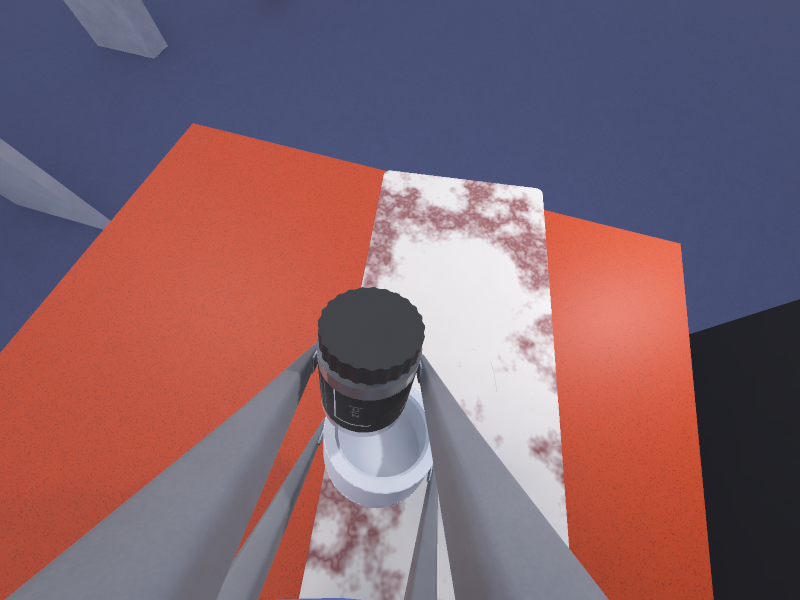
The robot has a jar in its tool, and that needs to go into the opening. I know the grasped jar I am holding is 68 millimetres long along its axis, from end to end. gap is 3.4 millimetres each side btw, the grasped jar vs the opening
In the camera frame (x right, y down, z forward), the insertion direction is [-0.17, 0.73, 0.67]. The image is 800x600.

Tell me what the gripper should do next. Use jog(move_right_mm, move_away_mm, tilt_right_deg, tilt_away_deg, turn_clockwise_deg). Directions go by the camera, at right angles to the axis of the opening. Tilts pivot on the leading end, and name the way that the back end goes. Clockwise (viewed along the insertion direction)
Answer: jog(15.9, -5.6, 1, 3, 0)
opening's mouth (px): (383, 426)
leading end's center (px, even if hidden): (364, 395)
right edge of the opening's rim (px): (426, 436)
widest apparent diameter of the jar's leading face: 77 px
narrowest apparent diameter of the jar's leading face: 72 px
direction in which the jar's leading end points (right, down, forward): [-0.14, 0.70, 0.70]
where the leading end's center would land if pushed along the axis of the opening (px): (361, 413)
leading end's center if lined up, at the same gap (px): (388, 409)
